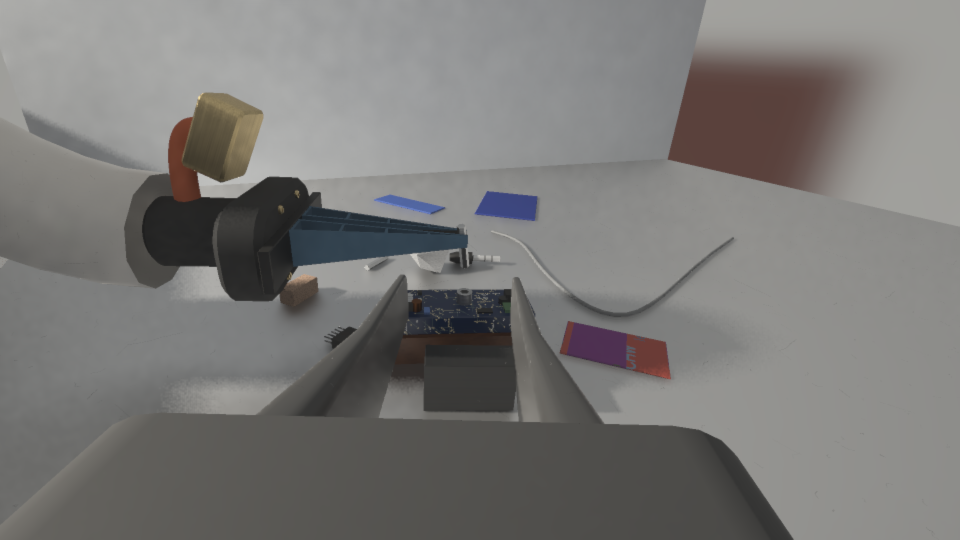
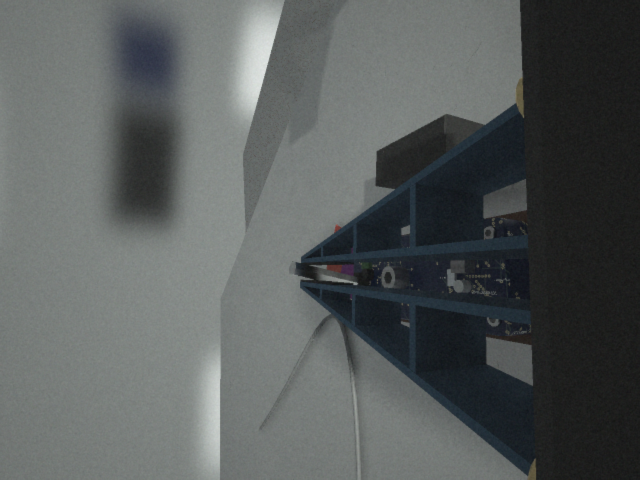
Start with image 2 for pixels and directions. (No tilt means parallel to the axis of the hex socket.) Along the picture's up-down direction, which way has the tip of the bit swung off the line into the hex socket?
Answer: Downward

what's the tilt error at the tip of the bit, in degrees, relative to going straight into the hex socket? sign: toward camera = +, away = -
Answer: -9°

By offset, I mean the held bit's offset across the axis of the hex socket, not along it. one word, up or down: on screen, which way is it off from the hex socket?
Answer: down

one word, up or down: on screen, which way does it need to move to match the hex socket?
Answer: up

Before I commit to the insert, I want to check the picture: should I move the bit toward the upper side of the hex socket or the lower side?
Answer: Move it toward the upper side in the picture.
